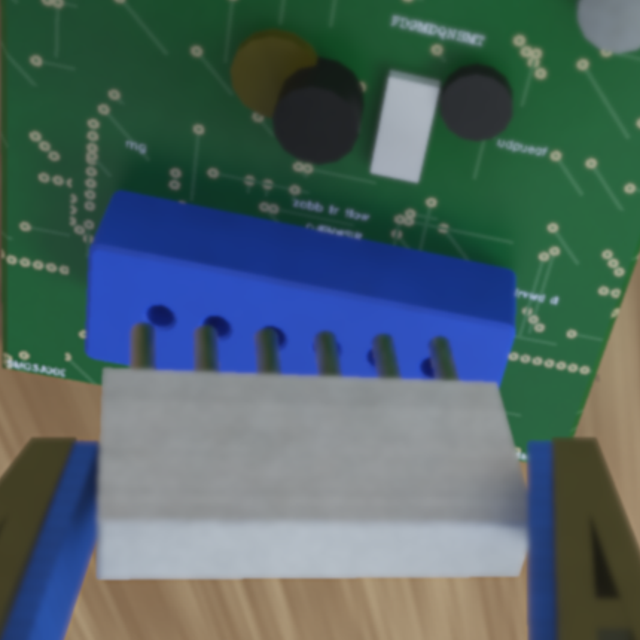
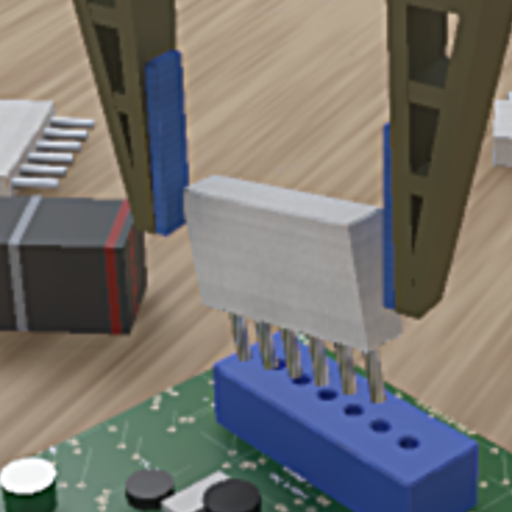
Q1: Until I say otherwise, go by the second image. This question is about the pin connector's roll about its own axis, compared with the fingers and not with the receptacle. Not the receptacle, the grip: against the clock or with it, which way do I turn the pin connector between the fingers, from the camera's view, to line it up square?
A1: against
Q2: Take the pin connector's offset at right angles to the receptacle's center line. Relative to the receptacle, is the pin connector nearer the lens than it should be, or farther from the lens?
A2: Nearer
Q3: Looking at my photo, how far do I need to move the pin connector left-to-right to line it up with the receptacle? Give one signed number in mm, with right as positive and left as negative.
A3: +4.0 mm
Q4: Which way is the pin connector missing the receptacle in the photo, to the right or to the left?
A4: It's missing it to the left.
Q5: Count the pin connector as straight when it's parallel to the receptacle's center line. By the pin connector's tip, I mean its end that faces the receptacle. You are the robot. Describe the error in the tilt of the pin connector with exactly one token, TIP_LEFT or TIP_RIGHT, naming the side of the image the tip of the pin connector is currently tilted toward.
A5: TIP_RIGHT
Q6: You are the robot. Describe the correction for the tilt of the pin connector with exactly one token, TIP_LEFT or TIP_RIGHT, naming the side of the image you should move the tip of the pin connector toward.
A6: TIP_LEFT
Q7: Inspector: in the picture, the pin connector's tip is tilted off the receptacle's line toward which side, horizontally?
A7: Right
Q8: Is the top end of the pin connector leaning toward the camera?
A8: No
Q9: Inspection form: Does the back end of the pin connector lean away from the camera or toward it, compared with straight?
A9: The back end leans 8° away from the camera.
